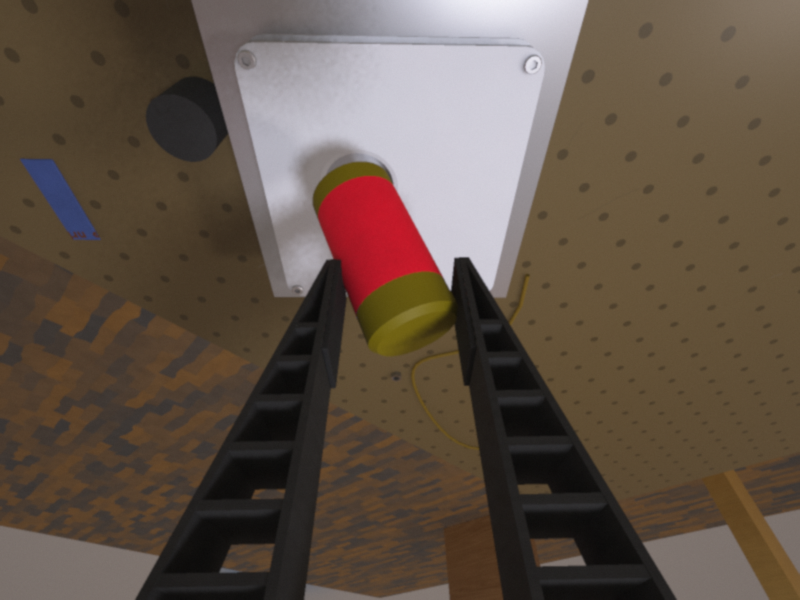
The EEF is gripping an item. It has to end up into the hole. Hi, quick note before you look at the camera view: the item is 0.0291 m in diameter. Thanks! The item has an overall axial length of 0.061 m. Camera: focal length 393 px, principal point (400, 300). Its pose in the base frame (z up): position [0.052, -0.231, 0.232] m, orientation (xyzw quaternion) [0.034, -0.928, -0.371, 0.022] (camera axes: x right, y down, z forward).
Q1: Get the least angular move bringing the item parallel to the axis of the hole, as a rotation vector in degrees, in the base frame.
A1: [15, 23, 0]
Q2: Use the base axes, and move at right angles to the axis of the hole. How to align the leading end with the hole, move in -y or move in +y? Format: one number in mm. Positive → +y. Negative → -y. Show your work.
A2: Move right ≈ 3.3 mm, along [-0.99, 0.12, 0.00]
Move away from the camera ≈ 18.2 mm, along [0.12, 0.99, 0.00]
y: 3.3 × 0.12 + 18.2 × 0.99 = 18.4 mm
Answer: +18.4
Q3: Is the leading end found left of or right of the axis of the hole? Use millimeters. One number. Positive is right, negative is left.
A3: -3.3
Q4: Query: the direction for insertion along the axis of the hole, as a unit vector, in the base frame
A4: [0.00, 0.00, -1.00]
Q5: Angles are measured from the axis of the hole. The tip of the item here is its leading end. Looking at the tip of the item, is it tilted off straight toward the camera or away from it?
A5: Toward
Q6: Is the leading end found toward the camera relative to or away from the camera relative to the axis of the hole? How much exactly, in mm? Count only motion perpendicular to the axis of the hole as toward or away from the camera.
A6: 18.2 mm toward
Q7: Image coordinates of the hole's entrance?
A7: (359, 187)
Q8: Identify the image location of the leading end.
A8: (350, 191)
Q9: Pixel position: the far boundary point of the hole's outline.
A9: (355, 216)
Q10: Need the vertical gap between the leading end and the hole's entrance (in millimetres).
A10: 38.0
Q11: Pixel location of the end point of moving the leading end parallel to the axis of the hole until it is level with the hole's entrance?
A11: (357, 147)
